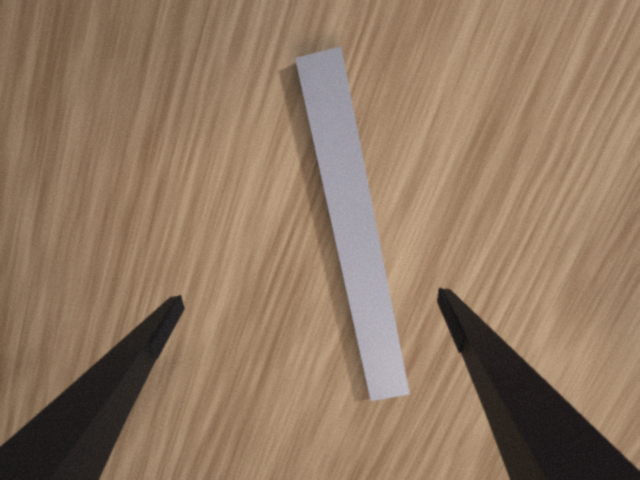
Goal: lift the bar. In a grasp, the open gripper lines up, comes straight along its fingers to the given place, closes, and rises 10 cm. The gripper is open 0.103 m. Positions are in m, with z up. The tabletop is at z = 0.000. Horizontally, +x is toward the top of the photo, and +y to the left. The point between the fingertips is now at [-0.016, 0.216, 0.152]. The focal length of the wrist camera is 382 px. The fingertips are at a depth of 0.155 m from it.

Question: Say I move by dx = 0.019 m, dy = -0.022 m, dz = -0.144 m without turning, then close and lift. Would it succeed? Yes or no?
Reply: Yes

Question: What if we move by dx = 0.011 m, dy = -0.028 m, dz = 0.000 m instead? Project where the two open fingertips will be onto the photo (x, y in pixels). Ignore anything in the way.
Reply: [249, 277] and [509, 269]

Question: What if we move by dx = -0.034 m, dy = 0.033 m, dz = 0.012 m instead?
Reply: [96, 392] and [356, 387]
